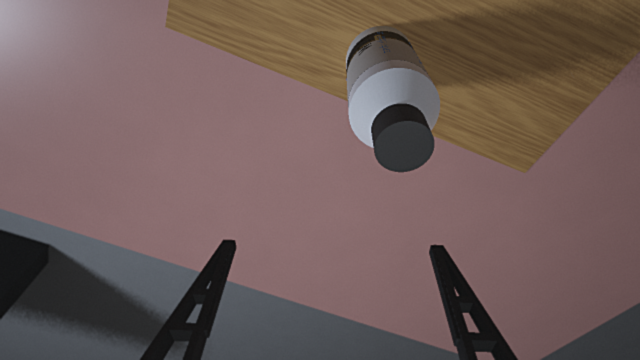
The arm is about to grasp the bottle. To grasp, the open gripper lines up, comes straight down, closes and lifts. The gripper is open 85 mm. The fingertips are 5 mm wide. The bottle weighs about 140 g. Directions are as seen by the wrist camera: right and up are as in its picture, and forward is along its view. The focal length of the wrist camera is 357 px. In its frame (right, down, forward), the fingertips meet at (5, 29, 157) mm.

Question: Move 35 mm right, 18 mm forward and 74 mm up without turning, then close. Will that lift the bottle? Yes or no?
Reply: No

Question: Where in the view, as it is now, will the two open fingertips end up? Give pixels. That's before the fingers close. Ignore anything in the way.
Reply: (315, 87) and (490, 88)

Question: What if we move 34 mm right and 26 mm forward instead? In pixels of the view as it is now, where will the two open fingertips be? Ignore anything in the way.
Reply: (313, 234) and (480, 238)

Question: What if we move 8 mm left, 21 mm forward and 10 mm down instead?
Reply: (231, 256) and (401, 261)
